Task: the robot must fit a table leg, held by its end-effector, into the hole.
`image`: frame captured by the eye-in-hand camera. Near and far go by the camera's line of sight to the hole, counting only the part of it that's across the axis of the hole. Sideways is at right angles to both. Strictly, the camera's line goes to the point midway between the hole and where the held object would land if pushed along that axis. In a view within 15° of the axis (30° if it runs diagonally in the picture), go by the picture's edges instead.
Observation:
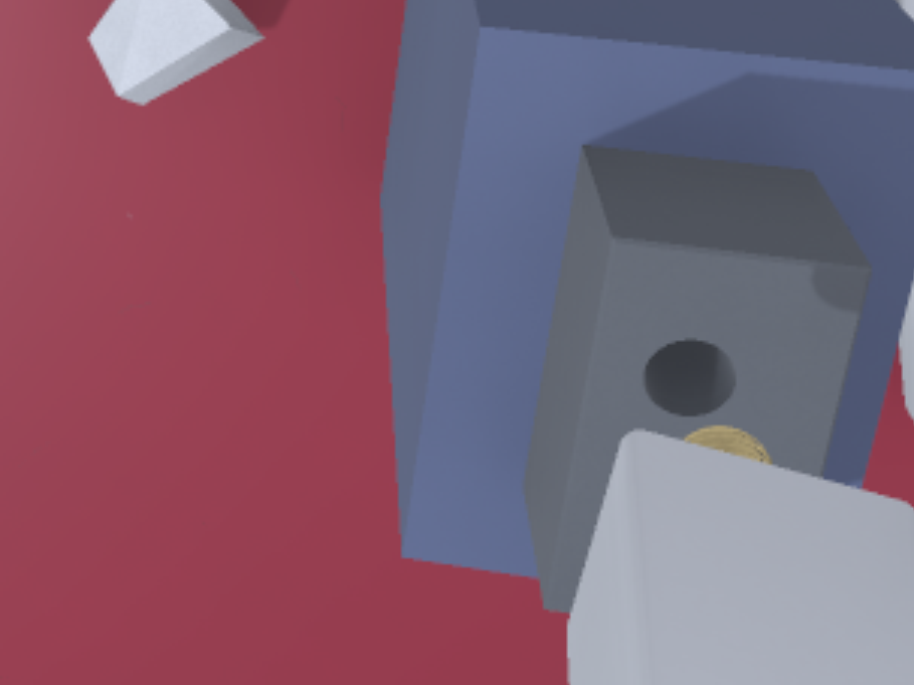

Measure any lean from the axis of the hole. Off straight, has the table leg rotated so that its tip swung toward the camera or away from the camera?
Away from the camera
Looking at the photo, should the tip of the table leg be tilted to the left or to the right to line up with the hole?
To the left.
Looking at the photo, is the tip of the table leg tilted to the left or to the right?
To the right.
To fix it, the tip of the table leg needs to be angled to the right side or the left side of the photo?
It needs to be angled to the left side.
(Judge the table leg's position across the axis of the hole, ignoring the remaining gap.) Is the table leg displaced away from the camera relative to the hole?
No
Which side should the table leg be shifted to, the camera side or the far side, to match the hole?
The far side, 5.1 mm.
